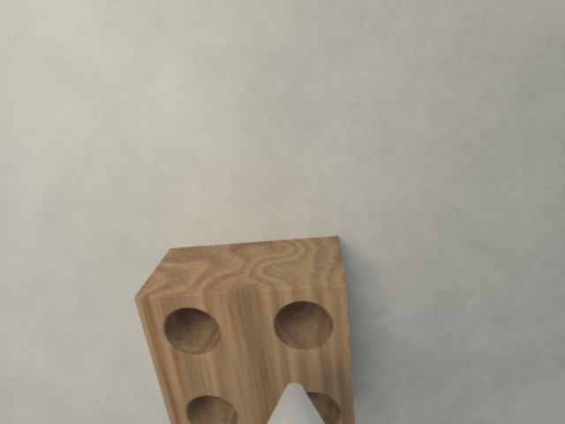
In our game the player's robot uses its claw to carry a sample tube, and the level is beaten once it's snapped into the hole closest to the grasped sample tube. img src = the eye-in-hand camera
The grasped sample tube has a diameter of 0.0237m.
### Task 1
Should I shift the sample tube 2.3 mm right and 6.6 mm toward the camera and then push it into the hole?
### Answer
Not yet. Swing the sample tube's tail end 4.1 degrees left and 3.7 degrees toward the camera, pivoting on its tip. Then make that move, and push it straight in.
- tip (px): [294, 388]
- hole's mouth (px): [303, 327]
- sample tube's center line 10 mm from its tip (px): [295, 413]
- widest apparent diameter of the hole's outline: 59 px
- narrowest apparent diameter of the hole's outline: 48 px
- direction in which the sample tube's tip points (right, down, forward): [0.00, -0.43, 0.90]
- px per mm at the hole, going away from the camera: 2.0
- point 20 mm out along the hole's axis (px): [302, 362]
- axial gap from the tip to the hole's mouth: 26.1 mm
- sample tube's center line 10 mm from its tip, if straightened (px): [293, 412]
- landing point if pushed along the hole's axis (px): [296, 340]
